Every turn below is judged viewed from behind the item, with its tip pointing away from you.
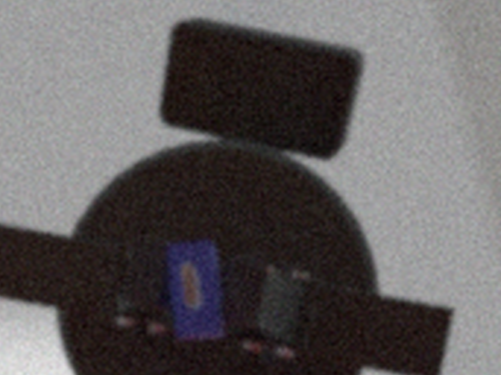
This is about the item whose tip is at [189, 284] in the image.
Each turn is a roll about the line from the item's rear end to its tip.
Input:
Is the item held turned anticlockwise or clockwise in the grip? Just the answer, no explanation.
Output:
clockwise

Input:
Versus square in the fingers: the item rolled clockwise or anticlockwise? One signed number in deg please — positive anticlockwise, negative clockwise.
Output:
-17
